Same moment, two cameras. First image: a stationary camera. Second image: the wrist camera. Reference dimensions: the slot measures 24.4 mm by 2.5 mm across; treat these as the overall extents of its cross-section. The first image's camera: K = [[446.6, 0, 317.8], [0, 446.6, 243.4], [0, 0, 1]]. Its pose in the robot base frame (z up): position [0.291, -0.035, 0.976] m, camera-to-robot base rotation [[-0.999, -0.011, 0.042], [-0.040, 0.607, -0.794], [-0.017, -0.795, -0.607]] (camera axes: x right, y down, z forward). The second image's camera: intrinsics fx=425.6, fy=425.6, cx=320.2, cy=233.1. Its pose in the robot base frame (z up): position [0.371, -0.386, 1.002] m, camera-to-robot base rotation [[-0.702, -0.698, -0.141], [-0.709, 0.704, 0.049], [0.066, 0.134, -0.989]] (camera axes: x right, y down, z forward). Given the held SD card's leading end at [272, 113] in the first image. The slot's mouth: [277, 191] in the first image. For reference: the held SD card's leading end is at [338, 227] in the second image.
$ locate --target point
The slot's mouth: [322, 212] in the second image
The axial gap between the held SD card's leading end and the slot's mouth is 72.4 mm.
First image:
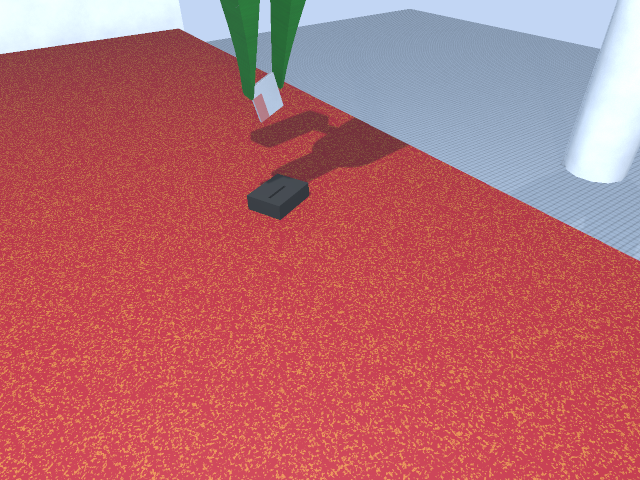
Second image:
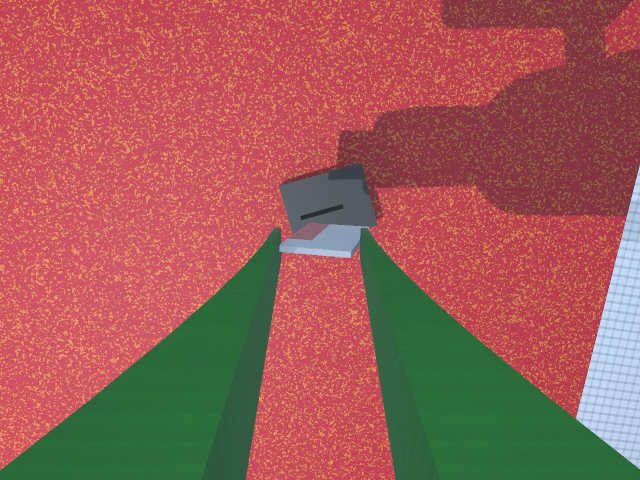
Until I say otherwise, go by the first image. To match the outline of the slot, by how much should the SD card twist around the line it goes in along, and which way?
Anticlockwise, 16°.
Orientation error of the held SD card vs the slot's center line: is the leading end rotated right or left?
Right
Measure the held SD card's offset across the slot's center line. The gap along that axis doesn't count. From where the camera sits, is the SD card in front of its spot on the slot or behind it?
behind
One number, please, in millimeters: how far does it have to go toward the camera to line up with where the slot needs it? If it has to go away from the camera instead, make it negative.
+1.1 mm
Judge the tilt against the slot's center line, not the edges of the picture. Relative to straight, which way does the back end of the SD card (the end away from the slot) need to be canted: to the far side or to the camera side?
Far side
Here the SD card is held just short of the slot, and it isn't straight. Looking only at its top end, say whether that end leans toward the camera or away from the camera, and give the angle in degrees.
Toward the camera, 18°
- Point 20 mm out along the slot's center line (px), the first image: [275, 172]
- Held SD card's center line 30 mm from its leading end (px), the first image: [261, 82]
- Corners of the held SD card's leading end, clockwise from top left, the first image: [260, 121], [281, 104], [283, 105], [261, 122]
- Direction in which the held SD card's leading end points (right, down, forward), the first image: [0.18, 0.54, 0.82]
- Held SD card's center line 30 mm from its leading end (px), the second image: [315, 250]
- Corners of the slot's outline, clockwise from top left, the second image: [300, 216], [342, 204], [343, 208], [301, 220]
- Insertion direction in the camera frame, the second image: [-0.07, -0.13, 0.99]
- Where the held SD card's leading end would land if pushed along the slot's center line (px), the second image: [324, 211]
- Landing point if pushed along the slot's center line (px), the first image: [278, 191]
